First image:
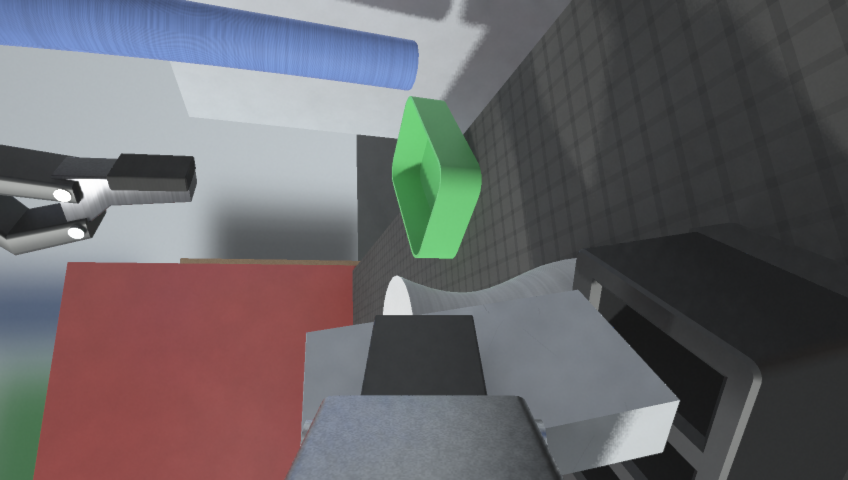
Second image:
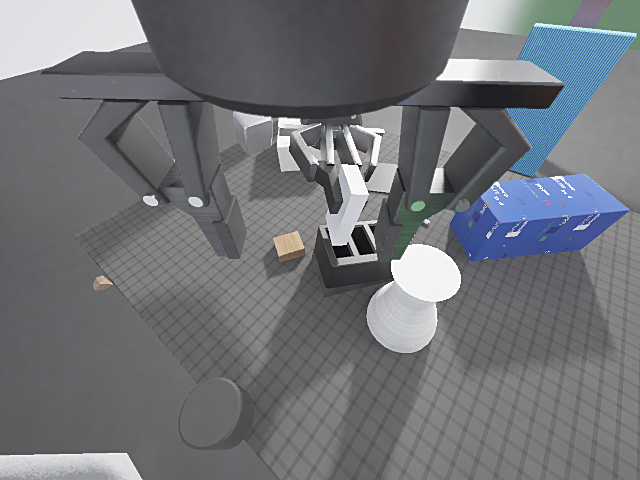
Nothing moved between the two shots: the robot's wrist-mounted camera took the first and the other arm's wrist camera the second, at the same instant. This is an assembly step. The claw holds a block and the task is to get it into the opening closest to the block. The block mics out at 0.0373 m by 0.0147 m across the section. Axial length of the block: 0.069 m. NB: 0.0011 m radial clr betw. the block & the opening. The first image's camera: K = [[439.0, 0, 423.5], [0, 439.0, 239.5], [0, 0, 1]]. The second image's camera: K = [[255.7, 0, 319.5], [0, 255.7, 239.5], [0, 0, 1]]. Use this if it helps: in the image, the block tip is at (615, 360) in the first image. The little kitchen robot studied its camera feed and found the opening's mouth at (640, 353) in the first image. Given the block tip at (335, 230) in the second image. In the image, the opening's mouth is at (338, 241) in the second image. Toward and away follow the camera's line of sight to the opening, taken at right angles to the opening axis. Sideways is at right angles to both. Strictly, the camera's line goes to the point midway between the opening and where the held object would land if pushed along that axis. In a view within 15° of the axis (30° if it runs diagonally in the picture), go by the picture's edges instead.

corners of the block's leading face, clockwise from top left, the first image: (578, 289), (680, 400), (663, 451), (571, 333)
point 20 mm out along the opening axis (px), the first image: (570, 369)
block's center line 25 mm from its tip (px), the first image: (513, 379)
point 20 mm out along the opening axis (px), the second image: (342, 228)
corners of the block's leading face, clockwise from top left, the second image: (325, 217), (338, 217), (346, 245), (332, 245)
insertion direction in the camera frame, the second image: [-0.13, 0.66, 0.74]
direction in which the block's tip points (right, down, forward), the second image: [-0.19, 0.60, 0.78]
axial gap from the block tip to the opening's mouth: 12 mm
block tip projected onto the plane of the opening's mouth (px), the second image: (333, 238)
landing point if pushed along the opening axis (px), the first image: (658, 350)

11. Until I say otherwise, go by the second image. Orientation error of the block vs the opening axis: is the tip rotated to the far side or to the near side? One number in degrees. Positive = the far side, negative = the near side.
3

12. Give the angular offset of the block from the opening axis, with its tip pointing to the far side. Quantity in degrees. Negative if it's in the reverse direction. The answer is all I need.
3

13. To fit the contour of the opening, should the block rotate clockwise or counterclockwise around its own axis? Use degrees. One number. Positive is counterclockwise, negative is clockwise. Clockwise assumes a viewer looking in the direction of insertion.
4

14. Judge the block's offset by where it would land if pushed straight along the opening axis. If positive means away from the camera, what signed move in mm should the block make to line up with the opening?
-2 mm

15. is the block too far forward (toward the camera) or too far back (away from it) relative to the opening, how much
too far back, 2 mm
